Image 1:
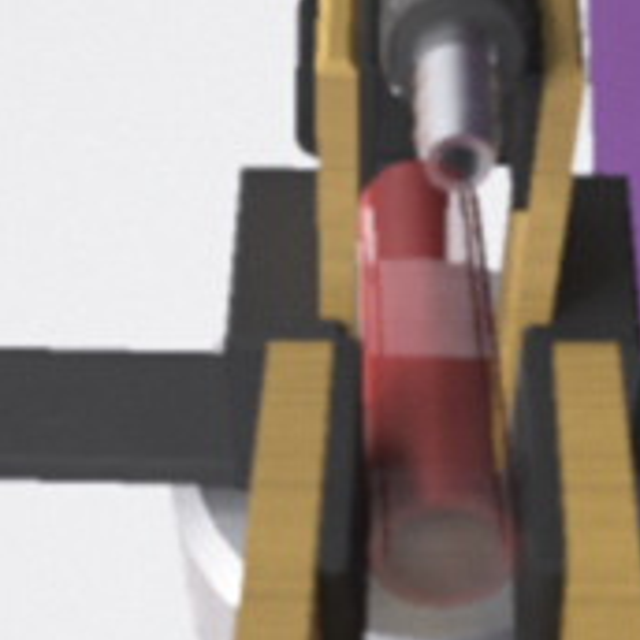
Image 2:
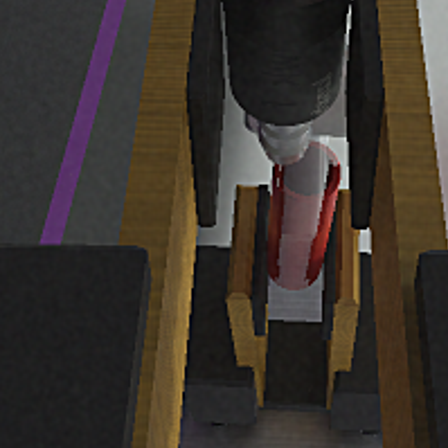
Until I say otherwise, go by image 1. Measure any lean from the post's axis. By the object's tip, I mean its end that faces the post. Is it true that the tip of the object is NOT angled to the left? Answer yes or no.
no
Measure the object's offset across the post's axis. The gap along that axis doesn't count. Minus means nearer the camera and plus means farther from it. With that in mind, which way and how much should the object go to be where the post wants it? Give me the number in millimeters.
-0.6 mm
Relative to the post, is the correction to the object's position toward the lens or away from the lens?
Toward the lens
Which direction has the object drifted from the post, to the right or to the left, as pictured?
It has drifted to the left.
